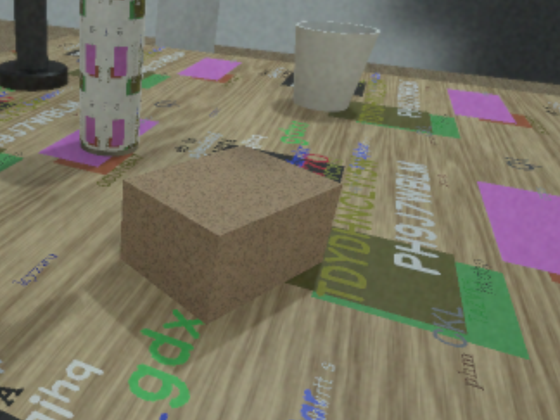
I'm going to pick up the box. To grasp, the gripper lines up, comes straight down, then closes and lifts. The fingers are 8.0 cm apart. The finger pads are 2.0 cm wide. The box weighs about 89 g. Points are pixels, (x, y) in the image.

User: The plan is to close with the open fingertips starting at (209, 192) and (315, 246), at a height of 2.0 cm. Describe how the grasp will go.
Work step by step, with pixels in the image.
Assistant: Way in: clear.
The fingers overlap it by 3.1 cm from their tips.
Width at the pads: 7.0 cm
Once gripped, the pads press on it head-on.
Weight: about 89 g
Center of mass: (227, 222), 2.8 cm horizontally from the middle of where it's gripped
The pads can hold that.
Answer: It's held firmly, and lifts cleanly.
